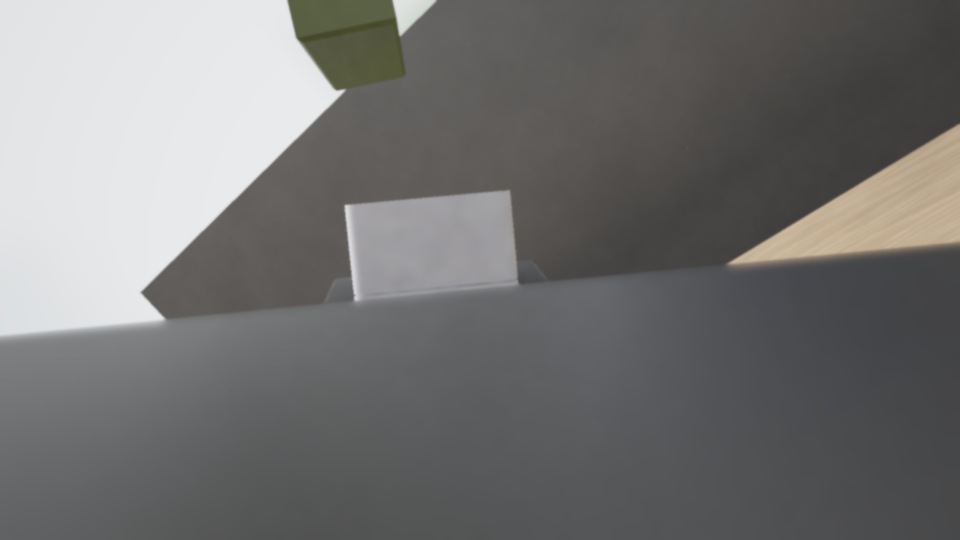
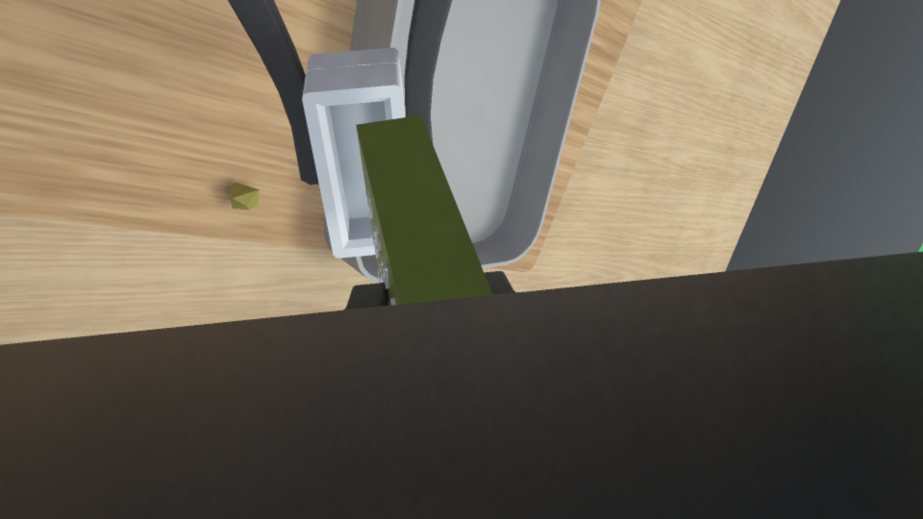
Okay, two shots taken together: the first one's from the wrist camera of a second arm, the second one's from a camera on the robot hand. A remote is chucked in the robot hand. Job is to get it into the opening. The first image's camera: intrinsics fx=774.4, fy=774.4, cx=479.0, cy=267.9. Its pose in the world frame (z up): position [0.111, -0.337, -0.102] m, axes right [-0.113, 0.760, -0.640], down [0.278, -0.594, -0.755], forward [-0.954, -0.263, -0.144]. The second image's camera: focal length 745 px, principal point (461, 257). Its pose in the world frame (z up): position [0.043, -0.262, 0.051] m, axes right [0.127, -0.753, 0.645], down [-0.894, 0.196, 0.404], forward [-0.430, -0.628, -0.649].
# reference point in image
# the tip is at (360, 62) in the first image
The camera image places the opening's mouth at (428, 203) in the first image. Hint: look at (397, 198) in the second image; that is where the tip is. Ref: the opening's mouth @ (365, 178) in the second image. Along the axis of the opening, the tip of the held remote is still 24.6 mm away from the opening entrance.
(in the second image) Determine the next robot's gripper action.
Tilt the remote's tail end 7° to the left, pivoting on its tip. Move the remote 8.3 mm to the left and 9.9 mm further from the camera. Then push it straight in.

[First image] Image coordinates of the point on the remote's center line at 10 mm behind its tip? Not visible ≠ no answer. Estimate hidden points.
(347, 4)

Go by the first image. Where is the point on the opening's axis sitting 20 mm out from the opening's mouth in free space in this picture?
(418, 94)

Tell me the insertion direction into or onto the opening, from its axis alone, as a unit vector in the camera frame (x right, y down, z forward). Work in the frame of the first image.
[0.09, 0.99, 0.06]

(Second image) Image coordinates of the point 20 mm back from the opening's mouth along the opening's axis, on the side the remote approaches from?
(364, 220)

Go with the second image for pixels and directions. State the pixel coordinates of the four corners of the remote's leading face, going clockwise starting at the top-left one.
(359, 125), (417, 116), (431, 260), (380, 269)

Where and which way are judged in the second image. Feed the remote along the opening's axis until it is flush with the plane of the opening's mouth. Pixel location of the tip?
(395, 146)

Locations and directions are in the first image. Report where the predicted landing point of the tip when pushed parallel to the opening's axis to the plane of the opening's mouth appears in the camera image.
(375, 206)

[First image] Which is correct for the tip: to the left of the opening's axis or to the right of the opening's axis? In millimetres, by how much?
Left, 9.5 mm

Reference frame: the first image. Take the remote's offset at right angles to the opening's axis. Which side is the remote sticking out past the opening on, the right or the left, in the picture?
left

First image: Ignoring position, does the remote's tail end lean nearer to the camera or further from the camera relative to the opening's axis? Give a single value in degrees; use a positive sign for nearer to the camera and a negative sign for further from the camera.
0
